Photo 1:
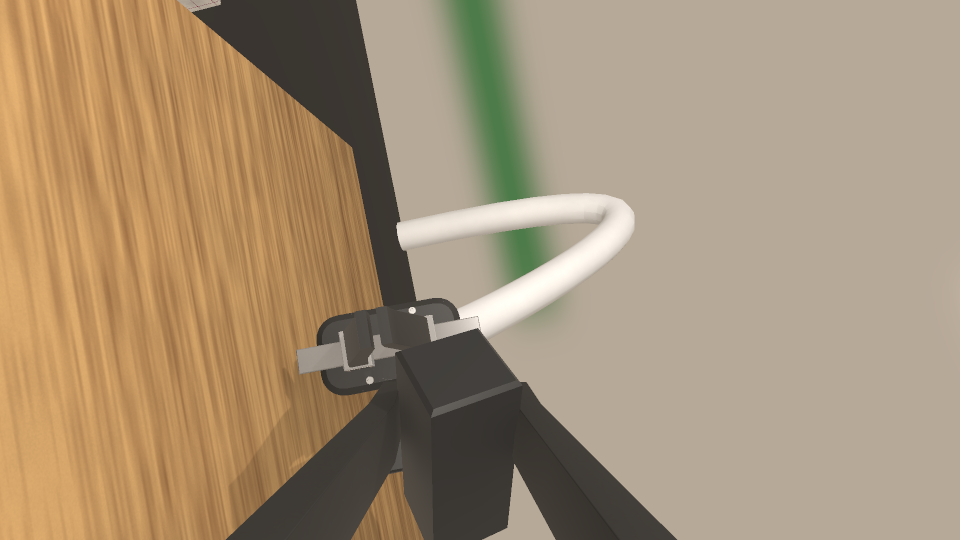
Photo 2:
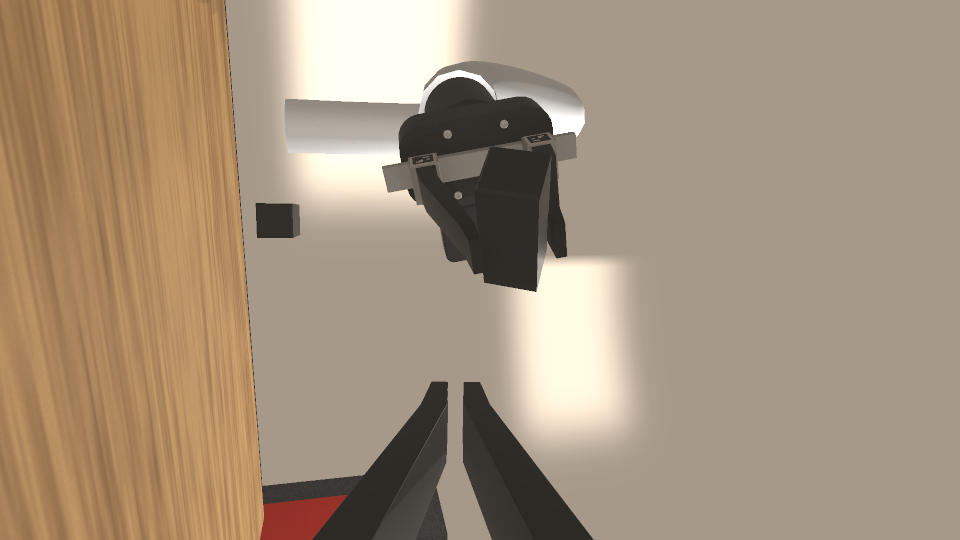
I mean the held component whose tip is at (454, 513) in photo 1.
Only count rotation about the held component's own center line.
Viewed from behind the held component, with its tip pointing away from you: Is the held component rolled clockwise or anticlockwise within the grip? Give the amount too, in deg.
Anticlockwise, 25.4°
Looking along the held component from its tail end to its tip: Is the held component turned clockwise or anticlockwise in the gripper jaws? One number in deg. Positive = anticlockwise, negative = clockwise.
+25.4
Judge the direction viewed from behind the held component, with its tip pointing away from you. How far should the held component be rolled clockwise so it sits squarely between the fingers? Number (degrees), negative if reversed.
+25.4
